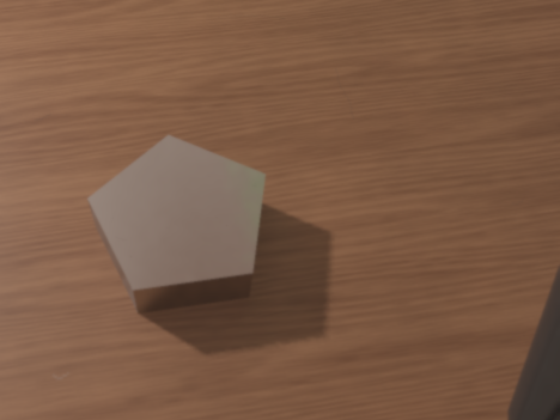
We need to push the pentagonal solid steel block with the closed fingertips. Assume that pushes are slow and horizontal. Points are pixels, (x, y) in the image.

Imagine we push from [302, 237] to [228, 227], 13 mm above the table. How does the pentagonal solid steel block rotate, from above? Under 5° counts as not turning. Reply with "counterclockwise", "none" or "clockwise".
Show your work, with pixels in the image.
In the image, it goes mostly left.
The center of mass is at [182, 225]. Projected to the push's height, it's at [181, 221].
The push's line passes through the center of mass.
Pushing left, through the center of mass, slides it with almost no turn.
Answer: none
